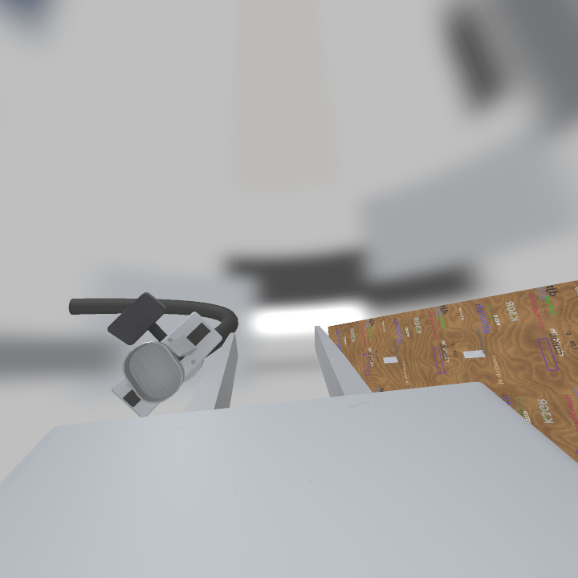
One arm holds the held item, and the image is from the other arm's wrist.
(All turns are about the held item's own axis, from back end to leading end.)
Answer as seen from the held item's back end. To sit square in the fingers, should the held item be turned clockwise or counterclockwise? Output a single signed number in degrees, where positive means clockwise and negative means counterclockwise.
12
